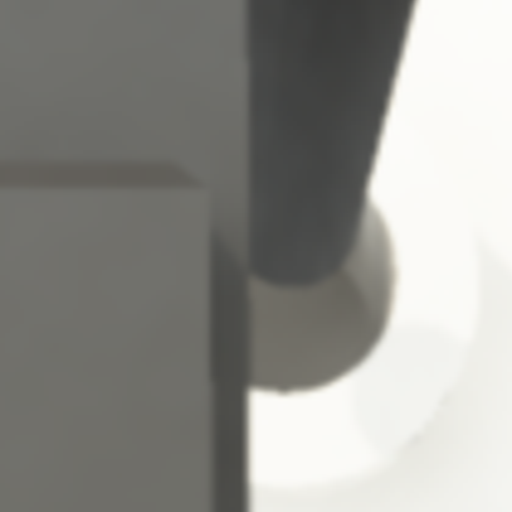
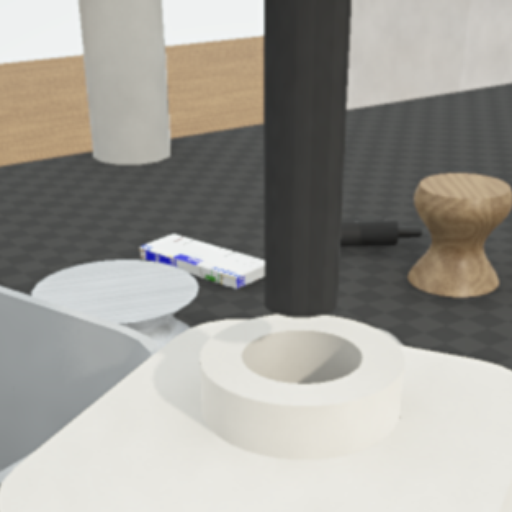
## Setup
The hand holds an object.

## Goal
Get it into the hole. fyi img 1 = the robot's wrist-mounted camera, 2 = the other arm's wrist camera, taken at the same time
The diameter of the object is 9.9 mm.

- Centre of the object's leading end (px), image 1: (291, 215)
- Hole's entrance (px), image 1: (283, 270)
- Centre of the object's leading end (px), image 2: (300, 303)
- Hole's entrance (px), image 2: (302, 355)
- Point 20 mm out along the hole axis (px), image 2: (305, 214)
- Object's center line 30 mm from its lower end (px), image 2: (306, 57)
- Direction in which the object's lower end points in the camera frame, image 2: [0.00, 0.82, 0.57]
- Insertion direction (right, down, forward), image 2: [0.00, 0.82, 0.57]
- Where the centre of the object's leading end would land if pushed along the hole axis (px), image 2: (299, 361)
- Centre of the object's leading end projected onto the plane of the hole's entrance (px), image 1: (287, 241)
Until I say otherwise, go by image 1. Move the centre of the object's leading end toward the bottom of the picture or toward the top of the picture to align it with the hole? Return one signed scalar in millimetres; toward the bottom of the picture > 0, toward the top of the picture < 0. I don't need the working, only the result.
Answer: 2.0
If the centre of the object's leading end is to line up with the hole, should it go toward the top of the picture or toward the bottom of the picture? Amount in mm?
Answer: Down, 2.0 mm
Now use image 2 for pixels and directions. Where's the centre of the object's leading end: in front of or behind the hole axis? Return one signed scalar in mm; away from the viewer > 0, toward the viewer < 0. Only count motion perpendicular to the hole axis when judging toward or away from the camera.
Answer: -2.0
